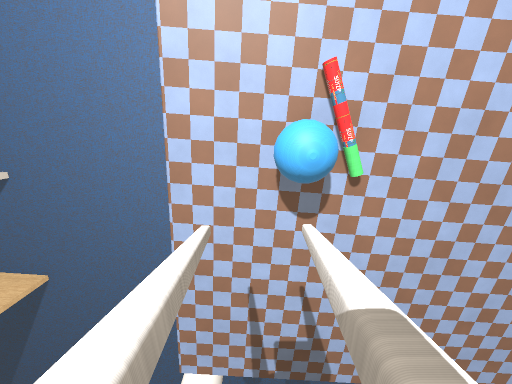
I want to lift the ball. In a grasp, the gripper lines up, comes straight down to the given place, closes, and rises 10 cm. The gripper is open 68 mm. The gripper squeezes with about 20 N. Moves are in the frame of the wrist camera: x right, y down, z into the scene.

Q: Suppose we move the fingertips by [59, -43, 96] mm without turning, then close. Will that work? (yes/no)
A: no

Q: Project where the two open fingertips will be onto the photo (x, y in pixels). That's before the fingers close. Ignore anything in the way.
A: [276, 179] and [332, 179]

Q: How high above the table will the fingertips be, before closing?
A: 28 mm

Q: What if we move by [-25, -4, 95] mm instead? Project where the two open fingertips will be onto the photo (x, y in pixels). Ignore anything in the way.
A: [207, 211] and [263, 210]

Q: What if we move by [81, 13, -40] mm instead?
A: [344, 267] and [472, 266]

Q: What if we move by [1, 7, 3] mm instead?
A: [213, 238] and [302, 237]
